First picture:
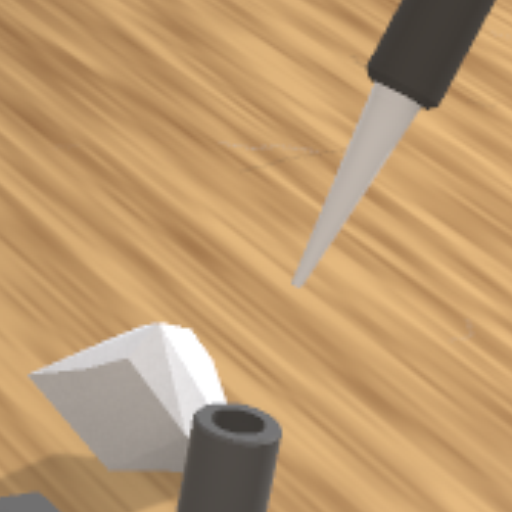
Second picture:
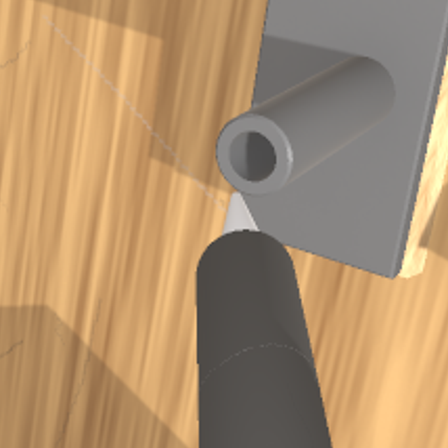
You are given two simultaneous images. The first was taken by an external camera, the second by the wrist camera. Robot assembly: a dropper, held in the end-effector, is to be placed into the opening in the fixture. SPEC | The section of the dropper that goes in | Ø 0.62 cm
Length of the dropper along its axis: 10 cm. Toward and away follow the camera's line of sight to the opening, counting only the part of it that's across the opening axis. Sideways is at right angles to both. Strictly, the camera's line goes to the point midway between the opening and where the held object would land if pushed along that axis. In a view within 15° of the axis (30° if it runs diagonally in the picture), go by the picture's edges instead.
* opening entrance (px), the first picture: x=238, y=421
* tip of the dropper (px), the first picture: x=295, y=286
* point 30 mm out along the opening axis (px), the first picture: x=281, y=186
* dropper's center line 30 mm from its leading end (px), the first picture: x=417, y=58
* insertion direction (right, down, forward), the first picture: [-0.17, 0.89, 0.43]
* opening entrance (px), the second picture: x=252, y=156
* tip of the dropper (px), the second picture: x=236, y=197
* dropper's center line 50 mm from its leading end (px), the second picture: x=256, y=378
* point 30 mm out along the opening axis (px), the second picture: x=138, y=224
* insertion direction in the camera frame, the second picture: [0.45, -0.32, 0.83]
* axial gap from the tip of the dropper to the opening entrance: 16.6 mm
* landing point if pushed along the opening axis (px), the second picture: x=292, y=161
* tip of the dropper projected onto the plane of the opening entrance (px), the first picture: x=271, y=412
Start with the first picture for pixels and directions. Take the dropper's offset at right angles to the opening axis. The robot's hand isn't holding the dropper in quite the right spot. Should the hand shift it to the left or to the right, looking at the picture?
It should shift it to the left.
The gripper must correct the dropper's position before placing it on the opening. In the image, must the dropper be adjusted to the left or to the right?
To the left
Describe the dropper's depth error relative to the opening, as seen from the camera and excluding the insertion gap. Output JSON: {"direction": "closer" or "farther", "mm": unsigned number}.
{"direction": "farther", "mm": 4.1}
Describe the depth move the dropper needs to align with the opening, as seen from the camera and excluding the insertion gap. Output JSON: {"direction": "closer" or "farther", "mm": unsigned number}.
{"direction": "closer", "mm": 4.1}
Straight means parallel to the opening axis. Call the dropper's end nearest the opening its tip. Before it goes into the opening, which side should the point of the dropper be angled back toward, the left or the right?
It should be angled back toward the right.
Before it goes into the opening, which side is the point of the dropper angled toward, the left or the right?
It's angled toward the left.
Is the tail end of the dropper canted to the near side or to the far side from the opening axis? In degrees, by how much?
far side, 21°
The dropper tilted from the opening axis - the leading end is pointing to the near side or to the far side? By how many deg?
near side, 21°
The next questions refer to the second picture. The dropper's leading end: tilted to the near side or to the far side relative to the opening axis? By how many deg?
far side, 23°
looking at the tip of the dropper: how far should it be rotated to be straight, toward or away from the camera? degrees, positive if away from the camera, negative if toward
-23°
